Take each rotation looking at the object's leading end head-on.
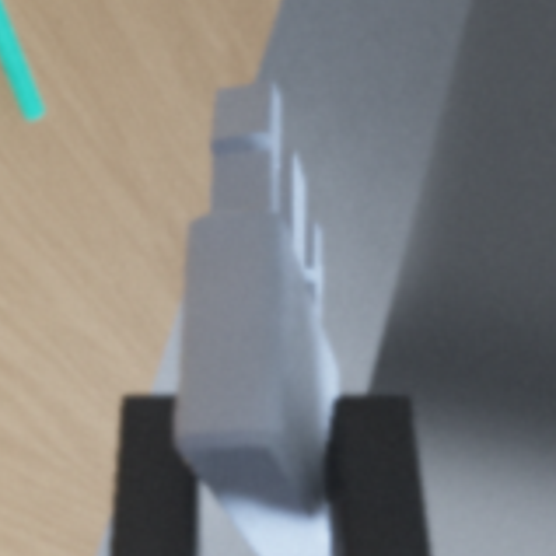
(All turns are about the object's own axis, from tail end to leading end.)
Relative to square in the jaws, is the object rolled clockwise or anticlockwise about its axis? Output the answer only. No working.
clockwise
